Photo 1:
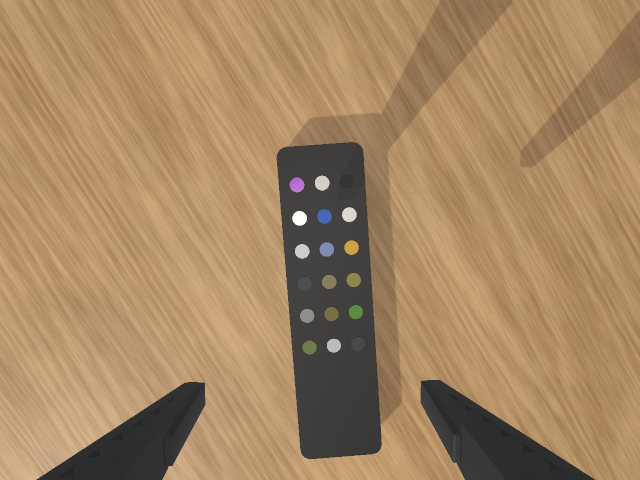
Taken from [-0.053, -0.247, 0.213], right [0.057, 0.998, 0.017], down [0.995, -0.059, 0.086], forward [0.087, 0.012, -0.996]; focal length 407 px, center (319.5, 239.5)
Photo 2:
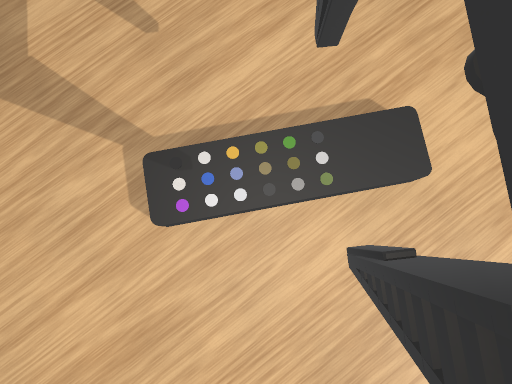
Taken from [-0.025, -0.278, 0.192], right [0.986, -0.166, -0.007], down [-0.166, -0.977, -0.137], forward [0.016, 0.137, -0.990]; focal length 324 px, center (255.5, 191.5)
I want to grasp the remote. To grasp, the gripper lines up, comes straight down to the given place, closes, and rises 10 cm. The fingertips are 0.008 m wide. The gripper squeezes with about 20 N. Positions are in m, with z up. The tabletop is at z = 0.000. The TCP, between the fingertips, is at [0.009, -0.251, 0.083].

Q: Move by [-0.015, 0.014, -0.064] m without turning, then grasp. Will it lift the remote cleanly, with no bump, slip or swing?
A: No.

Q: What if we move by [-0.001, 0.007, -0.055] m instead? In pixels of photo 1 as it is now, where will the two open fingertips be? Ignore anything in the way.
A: [250, 335] and [403, 334]

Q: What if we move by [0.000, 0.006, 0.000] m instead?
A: [224, 392] and [438, 390]

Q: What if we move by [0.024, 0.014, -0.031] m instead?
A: [264, 413] and [436, 411]

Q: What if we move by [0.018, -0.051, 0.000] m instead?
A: [55, 454] and [270, 452]

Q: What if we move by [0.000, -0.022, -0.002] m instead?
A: [141, 395] and [354, 393]

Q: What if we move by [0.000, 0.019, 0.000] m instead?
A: [262, 389] and [476, 387]

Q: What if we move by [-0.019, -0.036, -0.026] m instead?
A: [125, 320] and [309, 319]
